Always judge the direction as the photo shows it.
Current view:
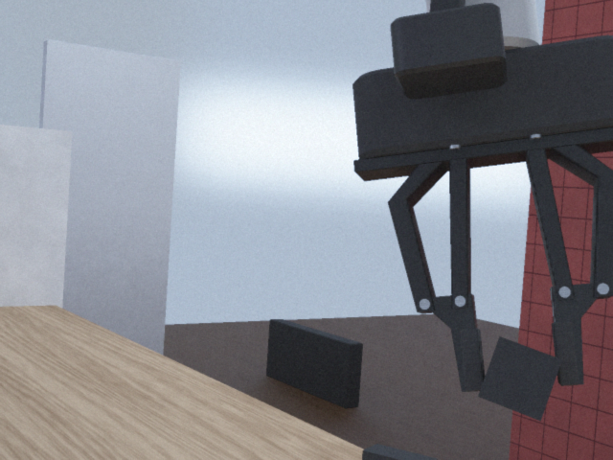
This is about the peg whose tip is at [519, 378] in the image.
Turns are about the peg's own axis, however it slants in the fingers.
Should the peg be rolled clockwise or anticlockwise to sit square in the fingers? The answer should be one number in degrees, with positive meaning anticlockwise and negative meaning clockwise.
25.1
